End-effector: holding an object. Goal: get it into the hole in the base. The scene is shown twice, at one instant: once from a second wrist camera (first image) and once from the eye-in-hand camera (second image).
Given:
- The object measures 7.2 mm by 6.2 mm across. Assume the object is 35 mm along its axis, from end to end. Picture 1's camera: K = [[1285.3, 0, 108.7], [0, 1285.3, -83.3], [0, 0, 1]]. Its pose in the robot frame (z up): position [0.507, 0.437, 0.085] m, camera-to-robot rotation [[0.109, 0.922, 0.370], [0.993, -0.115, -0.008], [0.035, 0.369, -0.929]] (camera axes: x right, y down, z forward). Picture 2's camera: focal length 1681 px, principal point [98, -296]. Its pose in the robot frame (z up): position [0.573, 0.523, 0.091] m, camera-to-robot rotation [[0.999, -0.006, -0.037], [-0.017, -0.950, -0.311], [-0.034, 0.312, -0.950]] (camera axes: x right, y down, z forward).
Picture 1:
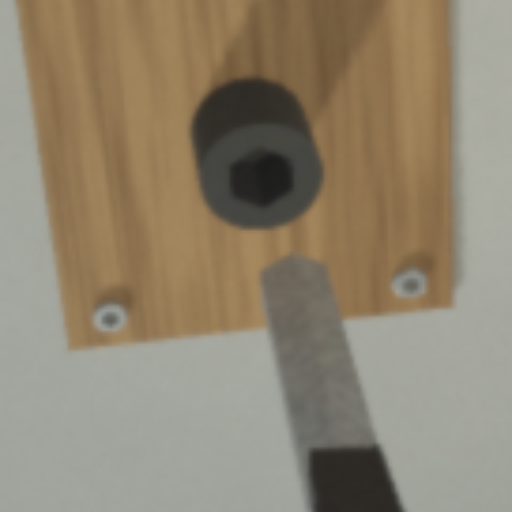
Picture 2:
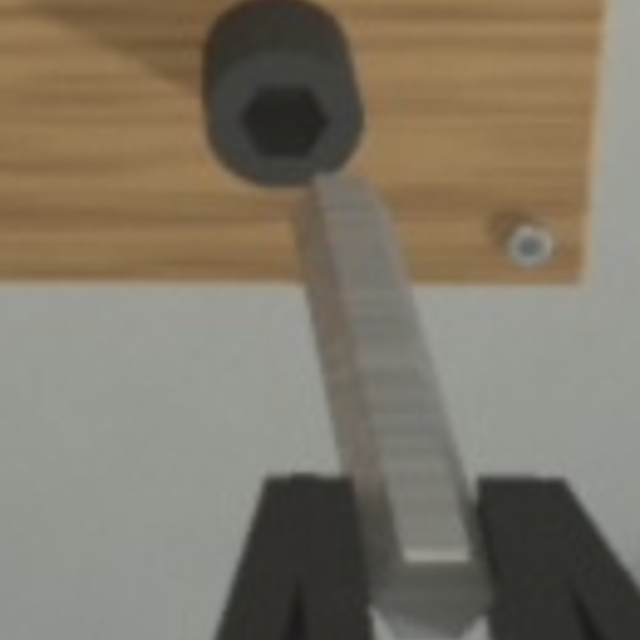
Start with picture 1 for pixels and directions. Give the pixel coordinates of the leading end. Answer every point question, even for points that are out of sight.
[292, 279]
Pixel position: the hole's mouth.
[261, 178]
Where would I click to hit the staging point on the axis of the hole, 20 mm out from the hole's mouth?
[294, 304]
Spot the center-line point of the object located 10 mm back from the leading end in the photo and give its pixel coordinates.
[311, 356]
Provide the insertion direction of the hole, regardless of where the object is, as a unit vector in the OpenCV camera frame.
[-0.04, -0.37, 0.93]
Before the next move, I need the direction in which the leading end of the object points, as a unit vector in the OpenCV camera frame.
[-0.04, -0.41, 0.91]
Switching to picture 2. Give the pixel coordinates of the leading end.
[337, 208]
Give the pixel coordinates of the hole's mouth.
[283, 121]
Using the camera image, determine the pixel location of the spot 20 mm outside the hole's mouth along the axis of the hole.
[304, 280]
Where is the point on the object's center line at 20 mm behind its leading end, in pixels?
[385, 403]
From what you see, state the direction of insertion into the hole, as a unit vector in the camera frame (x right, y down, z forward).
[0.03, -0.31, 0.95]
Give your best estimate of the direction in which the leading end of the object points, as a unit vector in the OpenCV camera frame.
[-0.01, -0.31, 0.95]
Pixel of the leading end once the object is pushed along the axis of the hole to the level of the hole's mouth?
[321, 112]
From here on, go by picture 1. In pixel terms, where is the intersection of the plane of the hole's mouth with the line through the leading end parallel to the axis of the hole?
[271, 201]
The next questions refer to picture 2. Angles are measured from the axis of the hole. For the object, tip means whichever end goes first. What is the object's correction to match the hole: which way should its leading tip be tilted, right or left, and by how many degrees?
Right, 3 degrees
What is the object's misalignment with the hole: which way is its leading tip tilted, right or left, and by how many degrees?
Left, 3 degrees
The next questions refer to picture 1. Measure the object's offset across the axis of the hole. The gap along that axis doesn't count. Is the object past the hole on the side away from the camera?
Yes
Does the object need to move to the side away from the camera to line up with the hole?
No
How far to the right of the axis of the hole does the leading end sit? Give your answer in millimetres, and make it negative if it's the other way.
+0.4
